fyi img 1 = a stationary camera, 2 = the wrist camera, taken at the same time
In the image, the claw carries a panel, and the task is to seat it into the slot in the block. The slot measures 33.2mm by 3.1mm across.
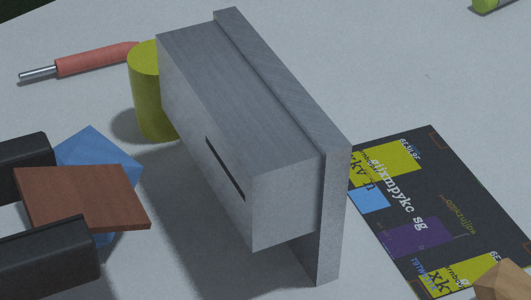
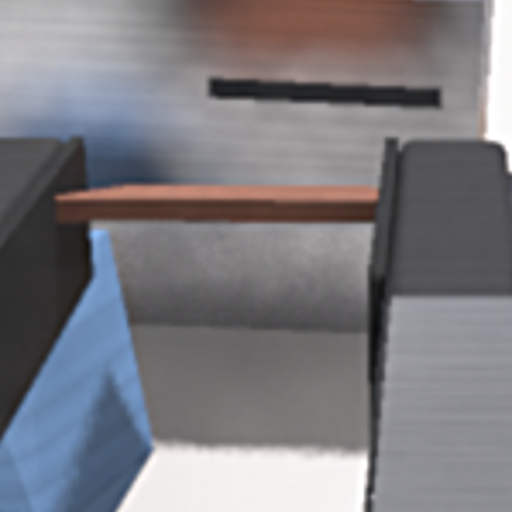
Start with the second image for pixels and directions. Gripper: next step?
Swing the panel's tail end 6° right and 16° farther from the camera, pivoting on its leading end. Roll it 2° clockwise, as seen from its tail end. Shift the panel 3.6 mm right and 6.0 mm closer to the camera. Then push it straight in.
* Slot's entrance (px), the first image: (224, 167)
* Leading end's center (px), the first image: (135, 195)
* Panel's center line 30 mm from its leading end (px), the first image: (45, 200)
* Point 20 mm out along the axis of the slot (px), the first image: (169, 185)
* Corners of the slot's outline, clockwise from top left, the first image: (205, 135), (245, 195), (245, 202), (205, 141)
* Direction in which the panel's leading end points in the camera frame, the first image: [0.87, -0.03, 0.50]
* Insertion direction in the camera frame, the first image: [0.90, -0.28, 0.33]
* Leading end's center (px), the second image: (264, 195)
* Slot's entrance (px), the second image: (325, 93)
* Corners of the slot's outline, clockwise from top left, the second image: (208, 77), (441, 88), (440, 109), (208, 98)
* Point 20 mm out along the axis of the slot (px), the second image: (313, 135)
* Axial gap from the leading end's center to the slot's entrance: 30.4 mm
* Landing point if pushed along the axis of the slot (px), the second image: (288, 124)
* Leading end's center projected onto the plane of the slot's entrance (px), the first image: (219, 168)
